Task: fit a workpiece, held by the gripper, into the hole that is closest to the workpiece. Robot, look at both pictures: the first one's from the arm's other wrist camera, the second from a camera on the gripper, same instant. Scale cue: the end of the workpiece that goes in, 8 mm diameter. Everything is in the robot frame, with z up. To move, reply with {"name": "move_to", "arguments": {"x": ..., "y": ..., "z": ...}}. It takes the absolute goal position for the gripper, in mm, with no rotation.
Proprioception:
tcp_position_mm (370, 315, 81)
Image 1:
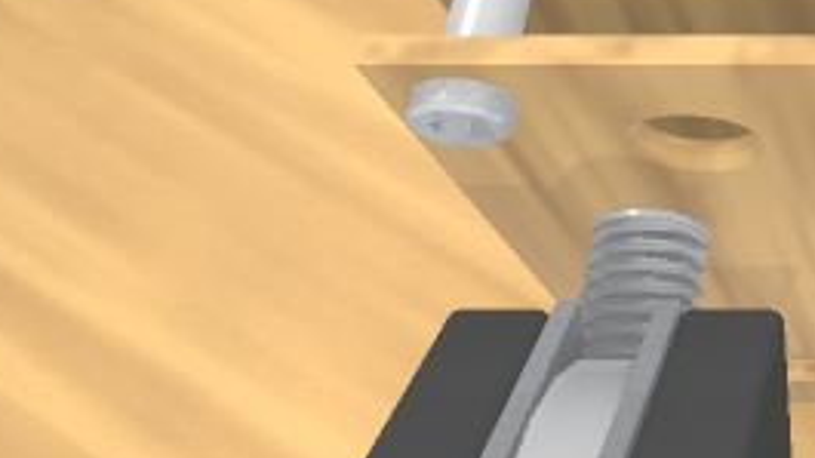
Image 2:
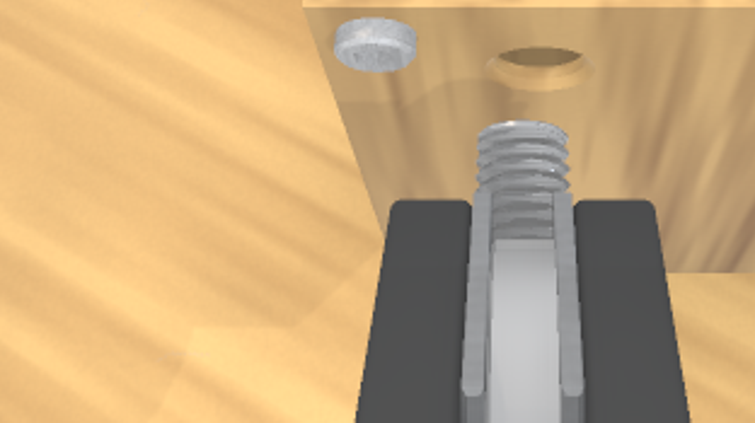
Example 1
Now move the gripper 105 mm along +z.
{"name": "move_to", "arguments": {"x": 370, "y": 315, "z": 186}}
